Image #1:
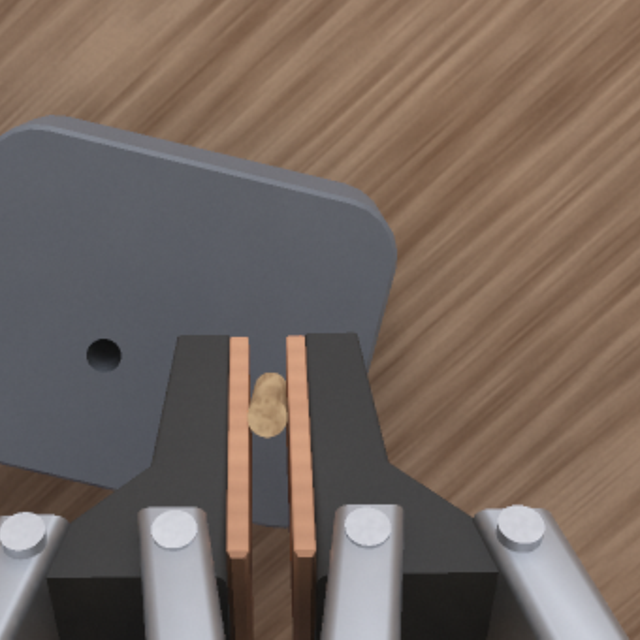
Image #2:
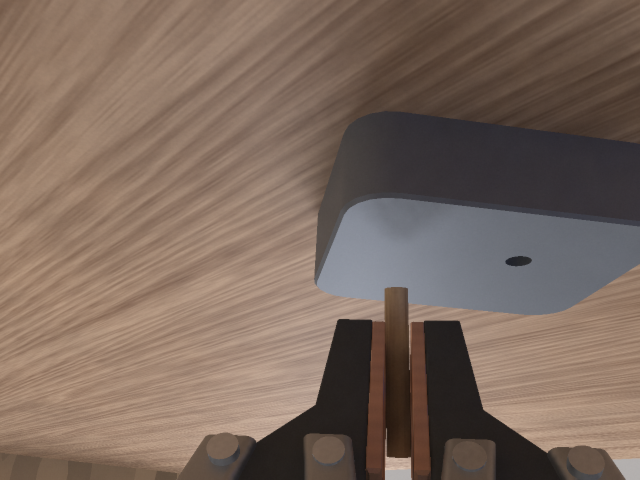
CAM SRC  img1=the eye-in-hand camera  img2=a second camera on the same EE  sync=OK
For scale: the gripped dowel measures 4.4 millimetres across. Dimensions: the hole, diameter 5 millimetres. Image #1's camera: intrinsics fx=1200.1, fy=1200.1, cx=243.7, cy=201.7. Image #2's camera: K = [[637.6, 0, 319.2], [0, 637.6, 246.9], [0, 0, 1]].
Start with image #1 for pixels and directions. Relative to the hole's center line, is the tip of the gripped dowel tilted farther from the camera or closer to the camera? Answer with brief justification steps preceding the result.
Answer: If it were straight, the gripped dowel would be seen about 17° from end-on
It's seen about 6° from end-on
Its tail end leans 17 - 6 = 11° closer to the camera, so its tip points farther from the camera
So: farther
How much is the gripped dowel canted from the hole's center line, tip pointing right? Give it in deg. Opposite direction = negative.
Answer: 4
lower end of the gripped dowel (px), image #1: (270, 388)
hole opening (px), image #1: (103, 355)
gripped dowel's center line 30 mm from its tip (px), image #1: (267, 416)
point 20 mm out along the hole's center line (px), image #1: (83, 399)
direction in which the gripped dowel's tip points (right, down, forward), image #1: [0.04, 0.05, 1.00]
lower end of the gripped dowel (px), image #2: (396, 288)
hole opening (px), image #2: (518, 261)
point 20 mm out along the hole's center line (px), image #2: (527, 363)
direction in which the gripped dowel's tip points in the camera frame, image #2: [0.01, -0.97, 0.22]
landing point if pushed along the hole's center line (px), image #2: (396, 254)
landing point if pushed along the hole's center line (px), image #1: (270, 373)
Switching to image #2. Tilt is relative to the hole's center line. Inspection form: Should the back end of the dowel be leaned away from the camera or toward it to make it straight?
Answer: The back end should be leaned 12° toward the camera.
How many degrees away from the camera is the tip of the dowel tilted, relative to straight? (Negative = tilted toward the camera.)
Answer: -12°
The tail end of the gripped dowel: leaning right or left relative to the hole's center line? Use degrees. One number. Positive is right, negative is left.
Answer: 0
